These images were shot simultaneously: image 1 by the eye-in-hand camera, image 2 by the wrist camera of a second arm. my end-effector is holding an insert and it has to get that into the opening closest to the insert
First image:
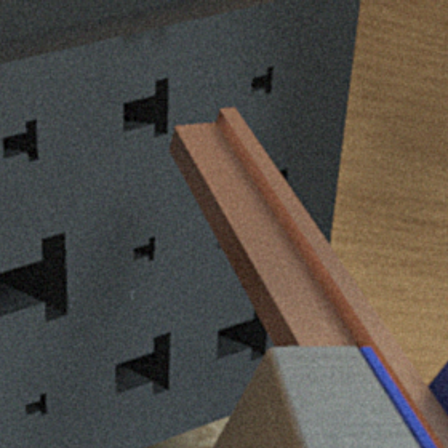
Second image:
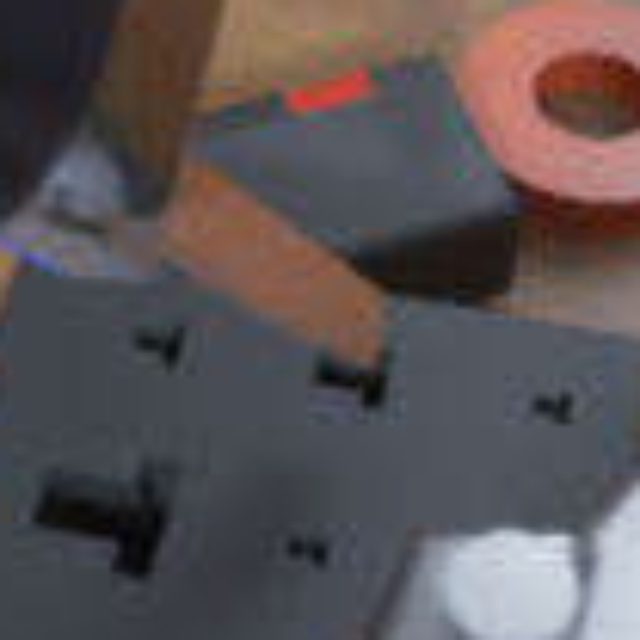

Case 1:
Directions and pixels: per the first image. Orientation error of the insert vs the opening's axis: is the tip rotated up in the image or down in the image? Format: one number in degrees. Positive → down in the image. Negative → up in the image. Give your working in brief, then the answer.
Tip at (198, 133)
30 mm back along its center line: (273, 259)
If it were straight, that would be at (385, 155)
The difference has a component of 118.6 px down in the image
At about 9.07 px/mm, that's 118.6 / 9.07 = 13.1 mm
Its tail end leans asin(13.1 / 30) = 26° that way, so its tip points up in the image
Answer: -26

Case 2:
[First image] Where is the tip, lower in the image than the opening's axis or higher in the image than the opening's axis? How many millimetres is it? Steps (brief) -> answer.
Tip at (198, 133), opening at (145, 112)
Gap along the axis ≈ 11.4 mm
Pushed straight in, it lands at (146, 128)
Its miss has a component of 16.2 px down in the image
Scale that way ≈ 6.91 px/mm
Offset = 16.2 / 6.91 = 2.3 mm
Answer: 2.3 mm lower

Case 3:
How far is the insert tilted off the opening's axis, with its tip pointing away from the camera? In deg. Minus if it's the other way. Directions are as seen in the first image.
+16

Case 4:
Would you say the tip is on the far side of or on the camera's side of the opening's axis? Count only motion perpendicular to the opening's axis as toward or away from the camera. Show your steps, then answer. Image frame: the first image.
The first image: tip at (198, 133), opening at (145, 112)
The second image: tip at (348, 332), opening at (352, 373)
Let g be the gap along the axis, d the offset away from the first image's camera, and s the offset downward in the first image
s ≈ 2.3 mm
In the first image it looks 7.8 mm out along the axis: 0.63 g + 0.77 d - 0.01 s = 7.8
In the second image it looks 4.4 mm out along the axis: 0.56 g - 0.39 d - 0.73 s = 4.4
Solving: g = 11.4 mm, d = 0.8 mm
Answer: far side

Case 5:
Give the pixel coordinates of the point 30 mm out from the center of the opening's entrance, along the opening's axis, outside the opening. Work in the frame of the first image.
(304, 125)

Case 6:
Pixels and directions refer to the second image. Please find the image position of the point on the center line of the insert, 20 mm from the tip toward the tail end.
(258, 272)

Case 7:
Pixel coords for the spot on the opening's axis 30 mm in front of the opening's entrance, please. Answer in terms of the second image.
(350, 200)

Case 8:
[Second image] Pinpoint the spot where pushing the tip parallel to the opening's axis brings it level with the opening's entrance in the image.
(348, 391)

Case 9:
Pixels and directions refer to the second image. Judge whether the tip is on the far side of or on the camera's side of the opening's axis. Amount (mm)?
2.5 mm to the camera's side

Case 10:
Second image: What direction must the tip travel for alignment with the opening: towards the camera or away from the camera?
away
